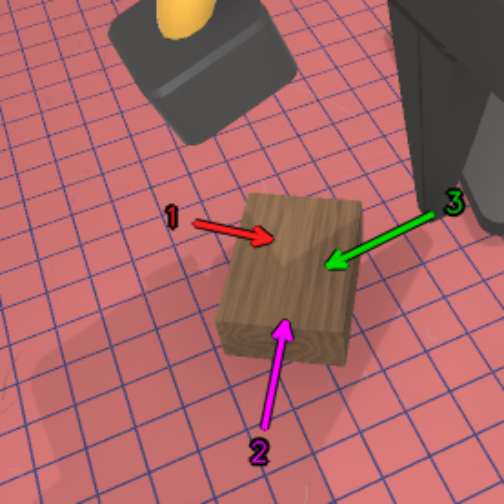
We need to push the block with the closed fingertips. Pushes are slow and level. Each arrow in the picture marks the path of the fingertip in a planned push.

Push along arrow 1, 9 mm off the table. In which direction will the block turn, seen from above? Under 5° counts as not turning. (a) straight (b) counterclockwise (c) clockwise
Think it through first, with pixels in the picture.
The push goes from [196, 223] to [269, 239].
In the picture, it goes mostly right.
The center of mass is at [295, 276]. Projected to the push's height, it's at [295, 281].
The push's line passes above the center of mass.
Pushing right, above the center of mass, turns it clockwise.
Answer: c
